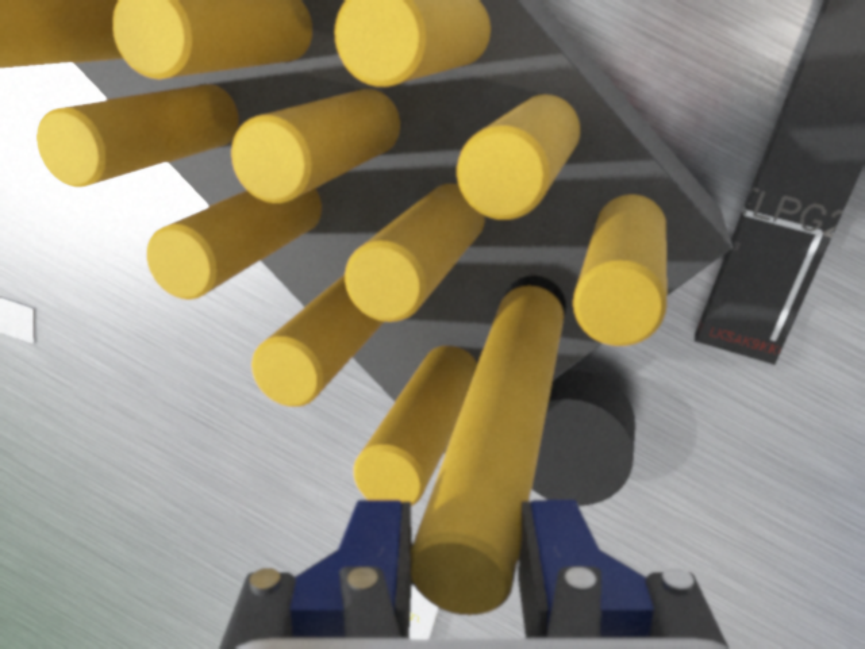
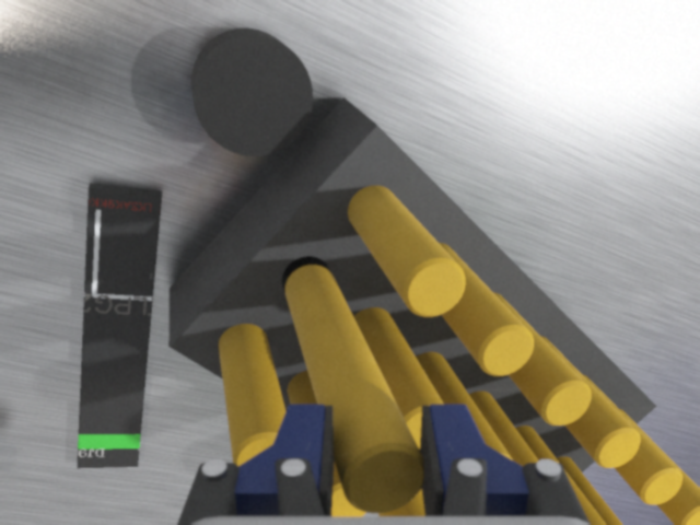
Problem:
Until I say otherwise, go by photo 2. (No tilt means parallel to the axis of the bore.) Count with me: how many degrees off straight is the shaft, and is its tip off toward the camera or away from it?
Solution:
5 degrees, away from the camera.
